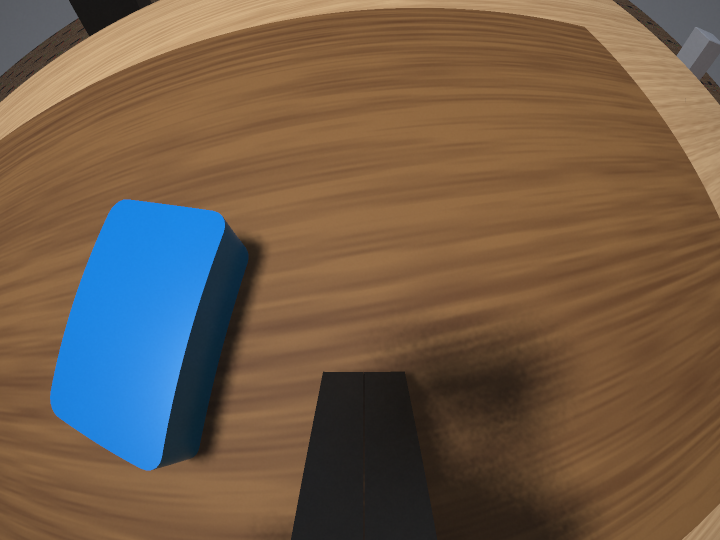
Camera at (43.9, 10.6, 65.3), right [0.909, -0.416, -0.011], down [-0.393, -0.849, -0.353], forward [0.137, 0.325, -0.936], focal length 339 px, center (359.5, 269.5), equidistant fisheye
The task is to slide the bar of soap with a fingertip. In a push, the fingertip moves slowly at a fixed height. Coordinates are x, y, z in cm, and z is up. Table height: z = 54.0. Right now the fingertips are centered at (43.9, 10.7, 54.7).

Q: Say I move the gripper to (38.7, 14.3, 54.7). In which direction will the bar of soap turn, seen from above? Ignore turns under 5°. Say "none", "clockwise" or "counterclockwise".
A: none
